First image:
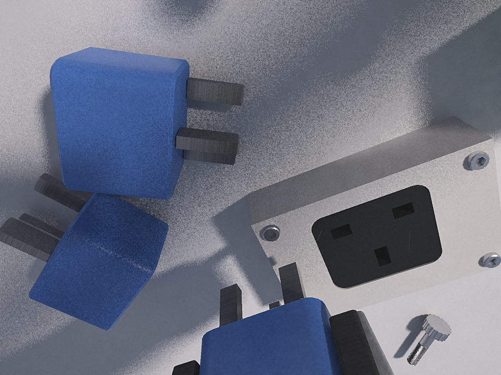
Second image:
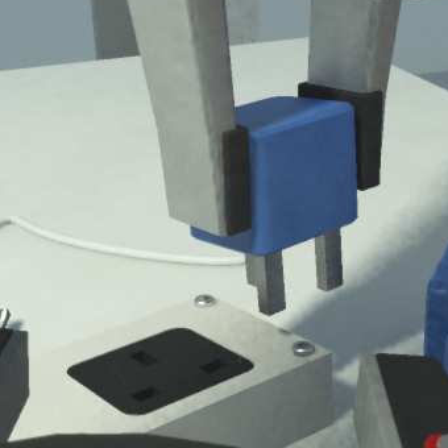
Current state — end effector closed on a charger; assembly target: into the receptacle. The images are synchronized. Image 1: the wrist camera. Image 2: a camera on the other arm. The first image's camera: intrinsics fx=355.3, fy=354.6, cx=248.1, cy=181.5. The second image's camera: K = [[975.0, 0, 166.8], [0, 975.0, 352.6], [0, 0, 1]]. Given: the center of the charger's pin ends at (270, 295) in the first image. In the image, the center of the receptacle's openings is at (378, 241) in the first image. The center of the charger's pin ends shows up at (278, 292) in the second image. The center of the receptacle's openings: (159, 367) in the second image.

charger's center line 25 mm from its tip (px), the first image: (278, 360)
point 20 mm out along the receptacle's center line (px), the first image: (399, 281)
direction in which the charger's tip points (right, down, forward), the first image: [-0.05, -0.50, 0.86]
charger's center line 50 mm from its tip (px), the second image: (265, 116)
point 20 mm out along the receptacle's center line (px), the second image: (153, 299)
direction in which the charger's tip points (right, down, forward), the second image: [0.12, 0.90, 0.42]
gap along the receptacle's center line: 8.7 mm
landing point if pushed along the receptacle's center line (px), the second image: (279, 319)
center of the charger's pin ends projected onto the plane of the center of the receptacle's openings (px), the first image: (268, 278)
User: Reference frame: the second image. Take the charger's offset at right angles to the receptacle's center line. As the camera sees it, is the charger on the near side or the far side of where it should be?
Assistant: the far side
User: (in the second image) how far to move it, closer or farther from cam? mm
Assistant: closer, 25.7 mm
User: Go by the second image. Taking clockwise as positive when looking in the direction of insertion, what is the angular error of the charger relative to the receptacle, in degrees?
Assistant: -2°
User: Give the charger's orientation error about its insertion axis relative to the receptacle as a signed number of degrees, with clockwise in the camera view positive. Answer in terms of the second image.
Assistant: -2°
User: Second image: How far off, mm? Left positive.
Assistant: -34.0 mm
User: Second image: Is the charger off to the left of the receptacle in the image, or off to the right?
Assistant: It's off to the right.
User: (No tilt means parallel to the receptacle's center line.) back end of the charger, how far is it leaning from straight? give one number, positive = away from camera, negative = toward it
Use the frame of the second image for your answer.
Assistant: +2°
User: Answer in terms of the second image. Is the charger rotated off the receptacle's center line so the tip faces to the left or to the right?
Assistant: right
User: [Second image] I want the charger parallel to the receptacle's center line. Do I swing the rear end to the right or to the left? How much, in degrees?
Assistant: right, 2 degrees
